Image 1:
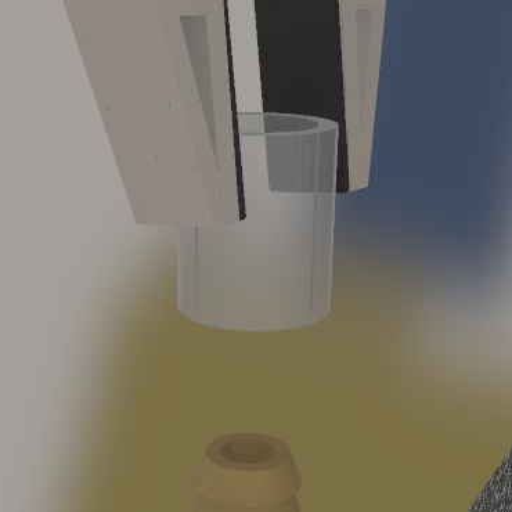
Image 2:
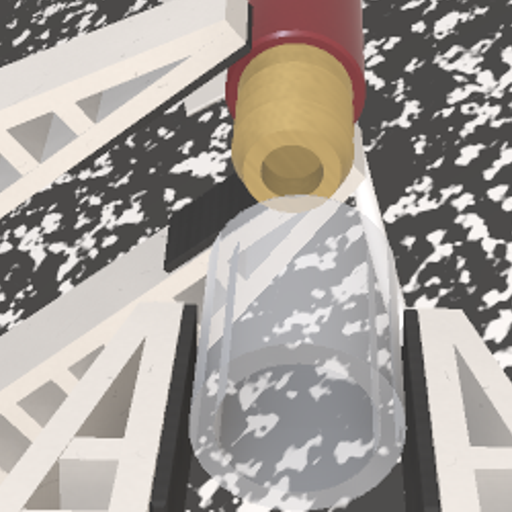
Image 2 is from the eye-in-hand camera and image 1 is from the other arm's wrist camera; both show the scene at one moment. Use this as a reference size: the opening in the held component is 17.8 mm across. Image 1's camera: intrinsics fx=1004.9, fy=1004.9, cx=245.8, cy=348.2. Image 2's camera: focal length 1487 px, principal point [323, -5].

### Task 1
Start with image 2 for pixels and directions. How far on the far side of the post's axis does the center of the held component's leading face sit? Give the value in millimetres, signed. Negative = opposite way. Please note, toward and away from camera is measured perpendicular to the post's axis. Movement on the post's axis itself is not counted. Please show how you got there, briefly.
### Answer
Image 2: leading end at [301, 272], post at [292, 171]
Image 1: leading end at [253, 307], post at [247, 451]
Let g be the gap along the axis, d the offset away from image 2's camera, and s the offset to the right in image 2
s ≈ 1.7 mm
In image 2 it looks 12.2 mm out along the axis: 0.54 g + 0.84 d - 0.01 s = 12.2
In image 1 it looks 21.8 mm out along the axis: 0.89 g - 0.28 d + 0.35 s = 21.8
Solving: g = 23.6 mm, d = -0.6 mm
Answer: -0.6

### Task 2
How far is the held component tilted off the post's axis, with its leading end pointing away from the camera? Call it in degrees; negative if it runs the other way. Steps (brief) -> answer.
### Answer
Leading end at [301, 272]
20 mm back along its center line: [298, 381]
If it were straight, that would be at [298, 381]
The difference has a component of 0.0 px away from the camera
At about 7.07 px/mm, that's 0.0 / 7.07 = 0.0 mm
Its back end leans asin(0.0 / 20) = 0° that way
Answer: 0

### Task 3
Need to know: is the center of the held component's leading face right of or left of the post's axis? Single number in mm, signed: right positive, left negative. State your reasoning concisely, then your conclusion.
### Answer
Leading end at [301, 272], post at [292, 171]
Gap along the axis ≈ 23.5 mm
Pushed straight on, it lands at [304, 168]
Its miss has a component of 12.2 px right
Scale that way ≈ 7.28 px/mm
Offset = 12.2 / 7.28 = 1.7 mm
Answer: 1.7

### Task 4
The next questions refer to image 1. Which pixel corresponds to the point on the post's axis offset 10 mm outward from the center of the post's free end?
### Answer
[248, 393]

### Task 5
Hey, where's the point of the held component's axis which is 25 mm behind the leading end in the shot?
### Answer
[257, 141]

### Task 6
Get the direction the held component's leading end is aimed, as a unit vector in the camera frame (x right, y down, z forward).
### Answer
[-0.02, 0.94, 0.35]

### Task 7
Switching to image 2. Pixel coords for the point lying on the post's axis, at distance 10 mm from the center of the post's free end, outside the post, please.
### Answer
[290, 213]

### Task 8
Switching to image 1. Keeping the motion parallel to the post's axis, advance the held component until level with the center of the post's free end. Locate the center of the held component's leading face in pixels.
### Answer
[251, 446]

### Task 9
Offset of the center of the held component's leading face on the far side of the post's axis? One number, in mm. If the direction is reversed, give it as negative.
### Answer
1.7

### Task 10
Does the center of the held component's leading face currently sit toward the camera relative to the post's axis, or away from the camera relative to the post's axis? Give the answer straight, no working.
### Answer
Away
